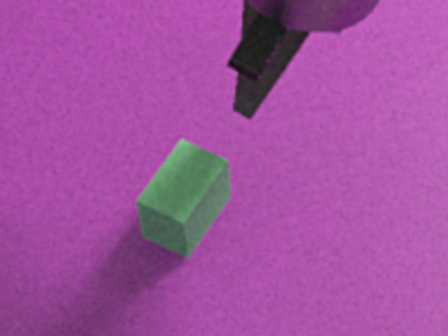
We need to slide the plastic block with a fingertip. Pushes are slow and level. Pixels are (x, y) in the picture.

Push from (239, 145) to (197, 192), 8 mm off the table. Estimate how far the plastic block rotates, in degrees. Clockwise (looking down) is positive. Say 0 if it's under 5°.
0
